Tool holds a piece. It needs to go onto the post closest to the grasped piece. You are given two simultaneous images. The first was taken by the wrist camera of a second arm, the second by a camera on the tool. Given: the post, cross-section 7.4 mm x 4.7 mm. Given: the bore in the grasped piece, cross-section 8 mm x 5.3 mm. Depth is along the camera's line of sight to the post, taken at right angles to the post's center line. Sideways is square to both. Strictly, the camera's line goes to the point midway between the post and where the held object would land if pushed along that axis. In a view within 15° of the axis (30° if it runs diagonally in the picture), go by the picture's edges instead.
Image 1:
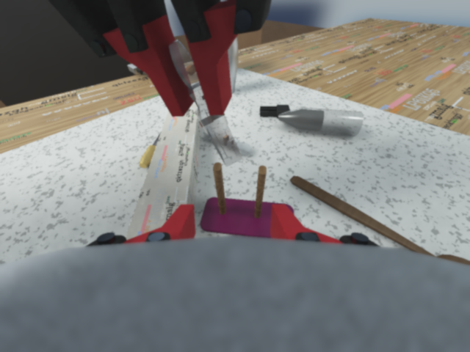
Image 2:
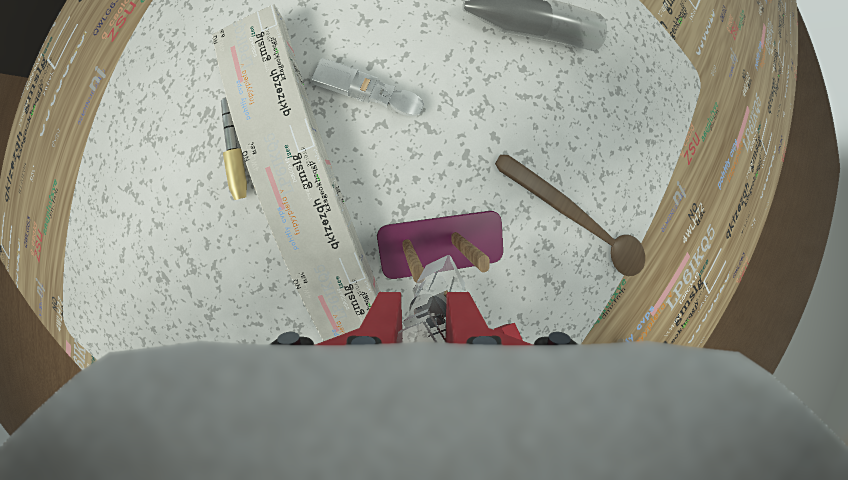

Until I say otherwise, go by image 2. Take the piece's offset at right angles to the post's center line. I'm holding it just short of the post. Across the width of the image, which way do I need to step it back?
To the left.
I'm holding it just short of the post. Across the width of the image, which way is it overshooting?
To the right.
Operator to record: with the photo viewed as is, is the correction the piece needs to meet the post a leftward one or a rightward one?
Leftward
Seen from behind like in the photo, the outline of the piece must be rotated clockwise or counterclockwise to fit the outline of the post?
clockwise
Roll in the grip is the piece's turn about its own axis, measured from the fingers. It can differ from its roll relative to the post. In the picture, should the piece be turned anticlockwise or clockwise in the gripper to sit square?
clockwise
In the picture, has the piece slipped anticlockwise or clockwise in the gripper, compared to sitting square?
anticlockwise
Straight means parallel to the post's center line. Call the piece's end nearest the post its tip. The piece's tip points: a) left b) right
b
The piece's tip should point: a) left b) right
a
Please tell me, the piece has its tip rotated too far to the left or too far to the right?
Too far to the right.
